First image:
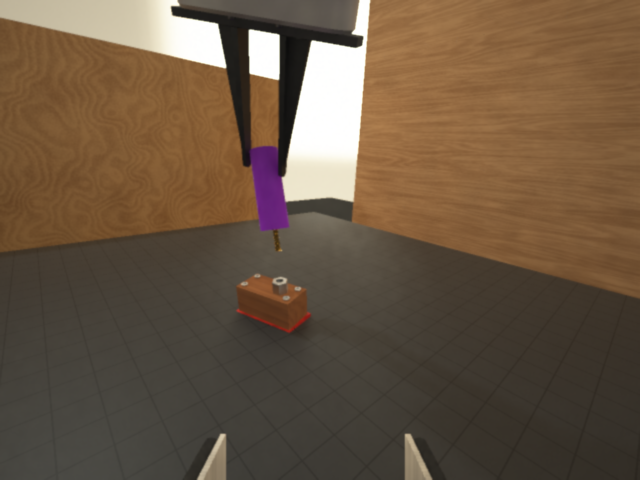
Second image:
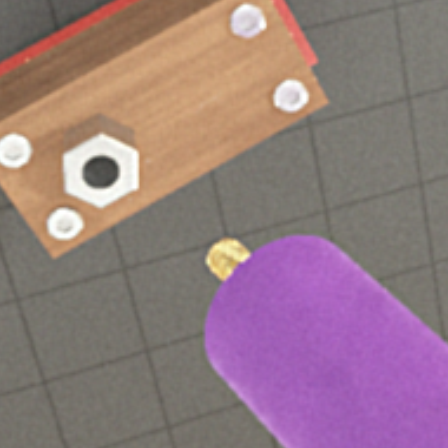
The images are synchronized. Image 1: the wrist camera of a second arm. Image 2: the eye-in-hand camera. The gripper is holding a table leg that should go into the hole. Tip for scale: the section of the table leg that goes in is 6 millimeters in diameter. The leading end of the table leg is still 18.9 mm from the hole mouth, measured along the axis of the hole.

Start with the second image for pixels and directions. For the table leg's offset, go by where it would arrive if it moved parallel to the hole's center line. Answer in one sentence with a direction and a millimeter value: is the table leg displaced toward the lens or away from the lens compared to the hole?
It is displaced 10.5 mm away from the lens.
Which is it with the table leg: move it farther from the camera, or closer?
Move it closer to the camera, 10.5 mm.
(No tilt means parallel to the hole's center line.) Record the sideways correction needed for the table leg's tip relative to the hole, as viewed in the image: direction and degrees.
Right, 19°
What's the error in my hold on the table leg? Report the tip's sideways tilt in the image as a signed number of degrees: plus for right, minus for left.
-19°
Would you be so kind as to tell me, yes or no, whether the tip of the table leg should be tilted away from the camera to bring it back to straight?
Yes
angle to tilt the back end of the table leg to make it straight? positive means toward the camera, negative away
+6°
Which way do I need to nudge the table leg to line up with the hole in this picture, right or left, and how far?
Left, 17.5 mm
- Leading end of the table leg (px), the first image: (278, 251)
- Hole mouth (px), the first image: (279, 280)
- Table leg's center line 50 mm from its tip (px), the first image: (270, 195)
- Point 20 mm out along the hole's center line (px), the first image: (278, 259)
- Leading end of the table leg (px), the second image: (223, 254)
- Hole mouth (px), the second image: (100, 172)
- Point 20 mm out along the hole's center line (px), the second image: (105, 223)
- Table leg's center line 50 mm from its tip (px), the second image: (389, 419)
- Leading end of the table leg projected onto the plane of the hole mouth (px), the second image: (210, 205)
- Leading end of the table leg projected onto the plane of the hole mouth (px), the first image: (279, 269)
